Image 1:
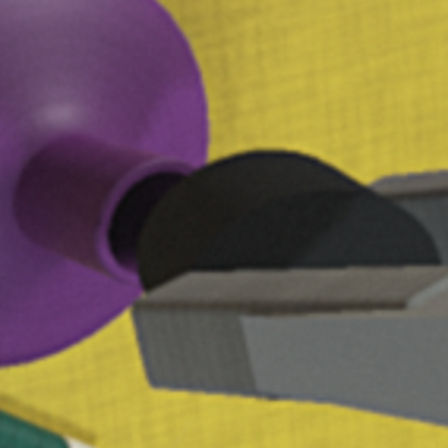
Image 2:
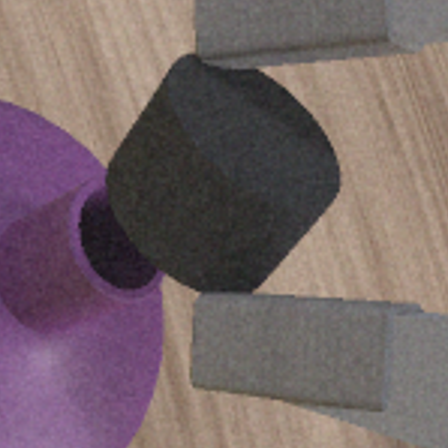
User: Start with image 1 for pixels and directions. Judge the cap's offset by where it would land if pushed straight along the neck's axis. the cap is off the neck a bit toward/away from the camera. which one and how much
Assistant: away, 1.0 mm
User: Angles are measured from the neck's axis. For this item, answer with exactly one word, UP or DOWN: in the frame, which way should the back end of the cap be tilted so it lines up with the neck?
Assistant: UP
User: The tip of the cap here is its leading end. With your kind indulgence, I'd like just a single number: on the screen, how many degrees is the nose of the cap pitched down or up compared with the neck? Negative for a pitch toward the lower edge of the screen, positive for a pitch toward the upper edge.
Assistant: +11.9°
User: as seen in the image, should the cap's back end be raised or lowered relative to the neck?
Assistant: it should be raised.
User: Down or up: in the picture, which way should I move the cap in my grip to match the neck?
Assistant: down
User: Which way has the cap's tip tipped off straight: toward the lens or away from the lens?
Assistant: Away from the lens, by 18.6°.
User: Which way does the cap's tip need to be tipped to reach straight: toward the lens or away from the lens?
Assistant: Toward the lens, by 18.6°.
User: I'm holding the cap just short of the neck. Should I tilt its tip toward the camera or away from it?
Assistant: Toward the camera.
